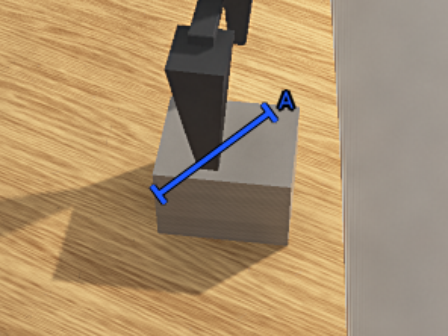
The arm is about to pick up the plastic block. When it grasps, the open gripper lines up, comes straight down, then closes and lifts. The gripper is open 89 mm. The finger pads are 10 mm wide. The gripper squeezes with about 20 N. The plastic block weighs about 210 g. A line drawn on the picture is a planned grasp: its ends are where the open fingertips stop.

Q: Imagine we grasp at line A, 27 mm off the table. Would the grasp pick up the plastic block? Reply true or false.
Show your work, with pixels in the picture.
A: Open fingertips: (158, 194) and (269, 112)
Way in: a finger hits the plastic block at (155, 173).
Answer: false
